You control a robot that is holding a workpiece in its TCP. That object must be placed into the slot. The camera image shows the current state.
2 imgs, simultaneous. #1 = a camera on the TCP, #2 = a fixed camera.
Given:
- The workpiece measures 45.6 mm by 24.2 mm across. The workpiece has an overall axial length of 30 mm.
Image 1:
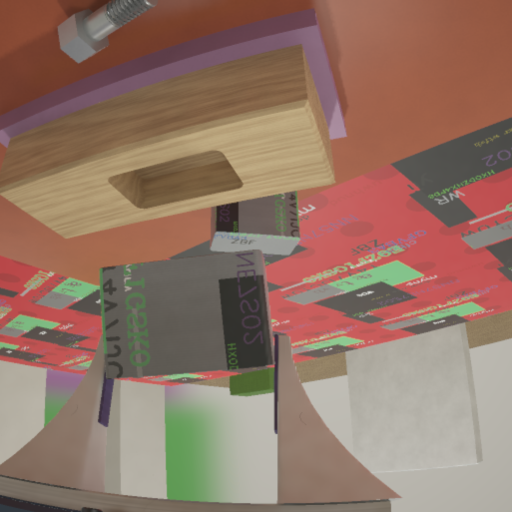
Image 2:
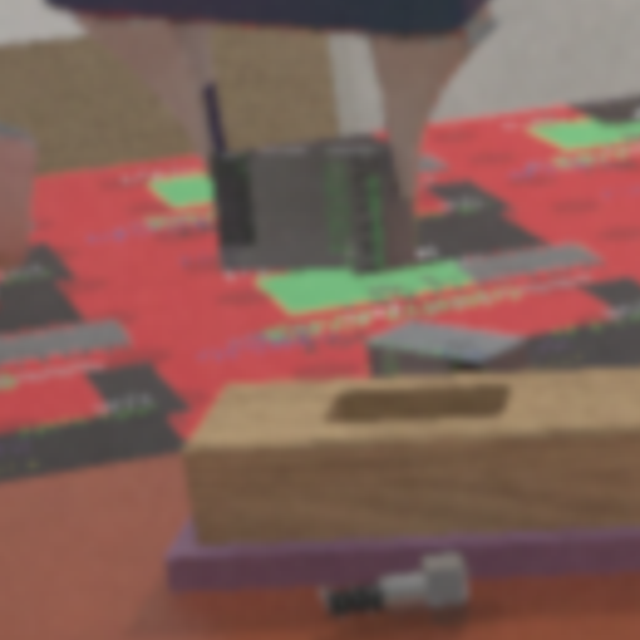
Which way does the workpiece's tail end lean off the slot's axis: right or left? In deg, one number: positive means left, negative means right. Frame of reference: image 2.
-2
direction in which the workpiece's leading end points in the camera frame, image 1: [-0.12, -0.98, 0.18]
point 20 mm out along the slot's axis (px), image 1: (171,228)
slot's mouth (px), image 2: (419,403)

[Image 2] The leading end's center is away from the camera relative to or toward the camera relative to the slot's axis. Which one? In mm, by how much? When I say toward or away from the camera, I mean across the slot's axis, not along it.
17 mm toward

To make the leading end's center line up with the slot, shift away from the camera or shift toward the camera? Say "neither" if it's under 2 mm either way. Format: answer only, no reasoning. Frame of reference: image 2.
away
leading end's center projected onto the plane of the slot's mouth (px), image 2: (342,433)
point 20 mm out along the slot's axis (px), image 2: (411,334)

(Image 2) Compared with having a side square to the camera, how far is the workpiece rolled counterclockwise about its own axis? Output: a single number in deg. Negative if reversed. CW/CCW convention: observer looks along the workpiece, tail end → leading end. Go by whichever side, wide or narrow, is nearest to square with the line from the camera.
-26
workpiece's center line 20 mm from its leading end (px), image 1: (191,336)
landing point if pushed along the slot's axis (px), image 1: (192,140)
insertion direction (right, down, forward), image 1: [-0.06, -0.92, 0.38]

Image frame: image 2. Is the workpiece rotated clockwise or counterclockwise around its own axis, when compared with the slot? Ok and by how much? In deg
14° clockwise

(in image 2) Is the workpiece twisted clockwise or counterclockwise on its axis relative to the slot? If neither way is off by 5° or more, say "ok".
clockwise
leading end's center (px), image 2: (320,268)
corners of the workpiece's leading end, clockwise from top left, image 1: (96,267), (261,248), (265,265), (125,281)
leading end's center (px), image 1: (185,266)
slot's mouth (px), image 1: (175,182)
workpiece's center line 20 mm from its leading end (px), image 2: (313,190)

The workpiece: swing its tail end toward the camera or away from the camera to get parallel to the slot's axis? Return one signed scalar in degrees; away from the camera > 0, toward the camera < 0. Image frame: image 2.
-12

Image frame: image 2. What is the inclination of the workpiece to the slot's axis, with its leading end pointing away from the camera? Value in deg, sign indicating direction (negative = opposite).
-12
